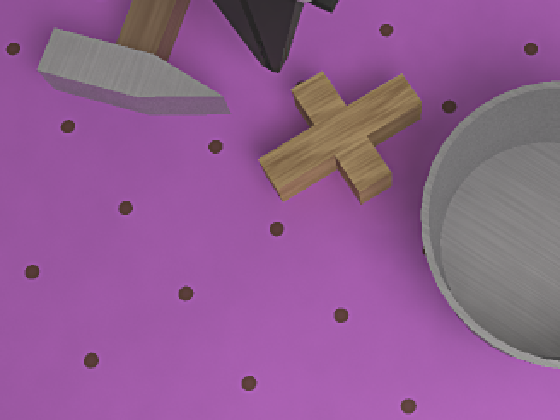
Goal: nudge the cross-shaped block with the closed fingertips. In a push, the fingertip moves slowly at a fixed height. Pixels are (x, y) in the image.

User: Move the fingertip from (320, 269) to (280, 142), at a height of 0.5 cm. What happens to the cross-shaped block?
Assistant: It slides, and turns clockwise by about 40° (seen from above).
